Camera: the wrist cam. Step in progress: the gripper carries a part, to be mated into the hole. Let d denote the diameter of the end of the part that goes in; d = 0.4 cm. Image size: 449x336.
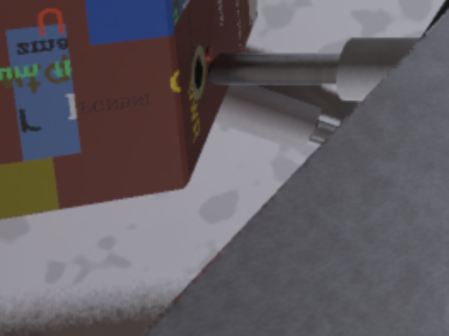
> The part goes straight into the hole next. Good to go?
Not yet. Swing the part's rear end 7 deg up in the image and 15 deg away from the camera, pivoting on its tip. Then slide it straight in.
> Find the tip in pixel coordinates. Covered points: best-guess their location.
(214, 68)
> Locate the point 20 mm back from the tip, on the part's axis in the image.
(363, 68)
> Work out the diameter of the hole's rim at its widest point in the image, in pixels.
35 px
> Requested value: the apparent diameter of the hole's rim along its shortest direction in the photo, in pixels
9 px
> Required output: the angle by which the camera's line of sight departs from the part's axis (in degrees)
63 deg
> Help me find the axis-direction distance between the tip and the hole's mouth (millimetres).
1.9 mm
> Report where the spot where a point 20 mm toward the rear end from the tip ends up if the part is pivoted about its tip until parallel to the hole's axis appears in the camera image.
(373, 47)
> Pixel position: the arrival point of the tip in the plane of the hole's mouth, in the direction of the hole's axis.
(197, 70)
